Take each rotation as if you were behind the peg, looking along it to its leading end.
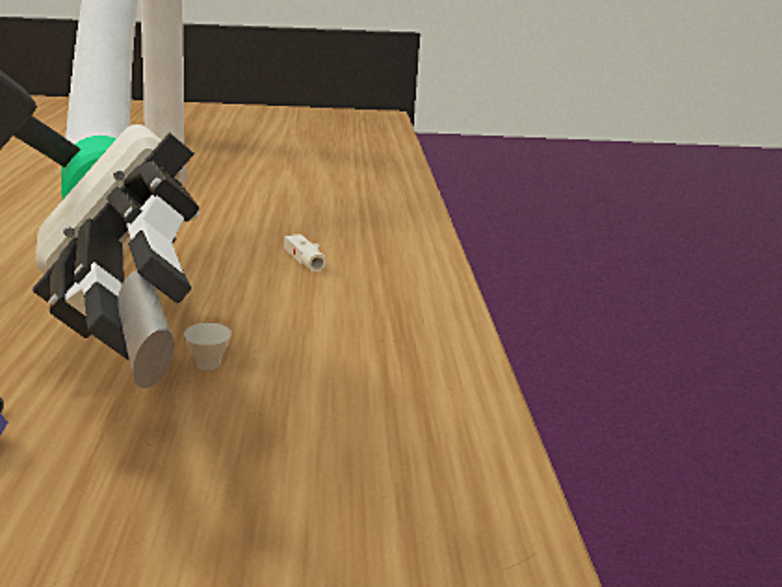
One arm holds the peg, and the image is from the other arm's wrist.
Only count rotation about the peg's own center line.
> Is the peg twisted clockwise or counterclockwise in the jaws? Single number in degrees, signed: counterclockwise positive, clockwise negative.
-19
